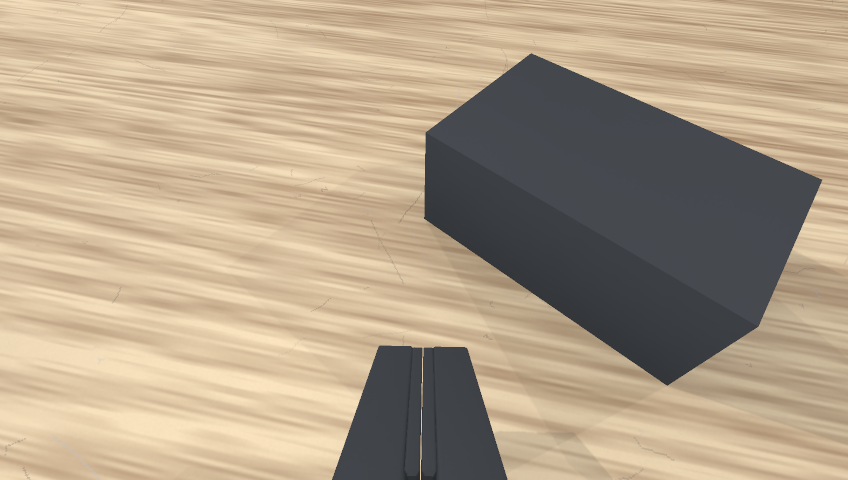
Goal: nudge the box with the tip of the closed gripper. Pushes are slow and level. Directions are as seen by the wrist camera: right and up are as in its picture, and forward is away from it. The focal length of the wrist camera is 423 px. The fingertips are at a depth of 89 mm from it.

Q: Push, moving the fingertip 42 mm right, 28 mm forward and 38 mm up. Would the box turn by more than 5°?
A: No.

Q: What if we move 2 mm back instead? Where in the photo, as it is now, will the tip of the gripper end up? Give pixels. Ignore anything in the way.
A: (421, 398)
